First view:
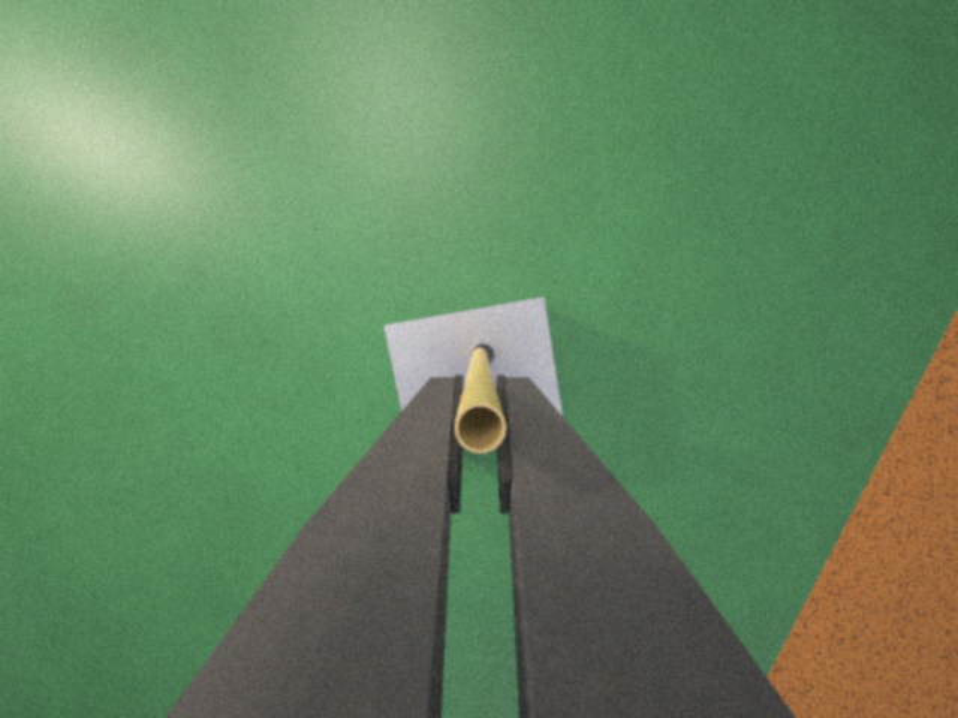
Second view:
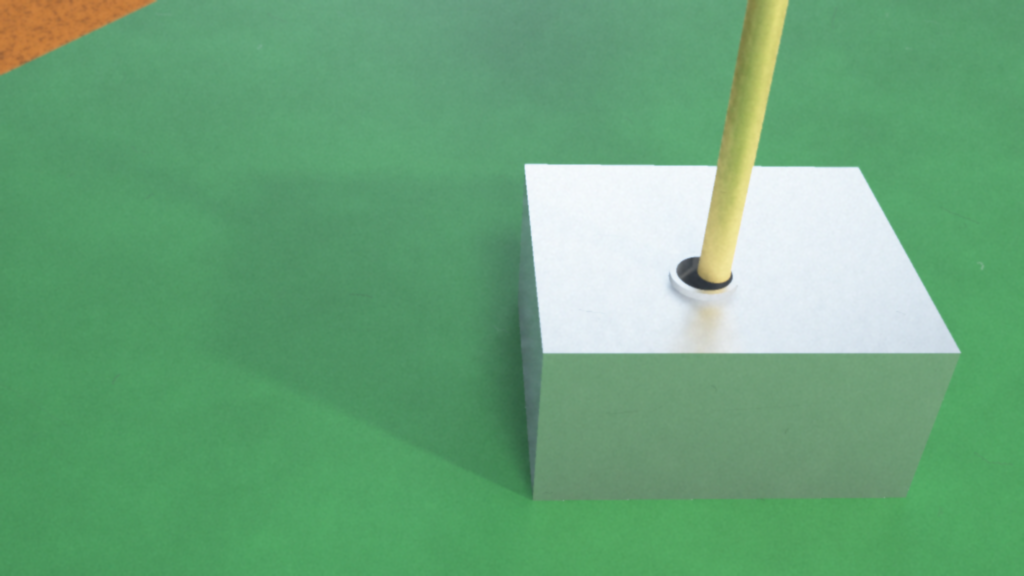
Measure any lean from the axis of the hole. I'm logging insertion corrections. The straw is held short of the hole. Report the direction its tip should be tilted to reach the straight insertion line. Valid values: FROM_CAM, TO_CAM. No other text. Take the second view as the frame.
TO_CAM
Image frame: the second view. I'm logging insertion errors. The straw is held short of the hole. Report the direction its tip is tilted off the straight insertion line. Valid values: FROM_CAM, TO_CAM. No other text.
FROM_CAM
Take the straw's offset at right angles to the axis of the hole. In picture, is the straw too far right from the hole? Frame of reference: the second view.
Yes
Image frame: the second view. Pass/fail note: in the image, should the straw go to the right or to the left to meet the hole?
To the left
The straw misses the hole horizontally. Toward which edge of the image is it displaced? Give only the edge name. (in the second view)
right
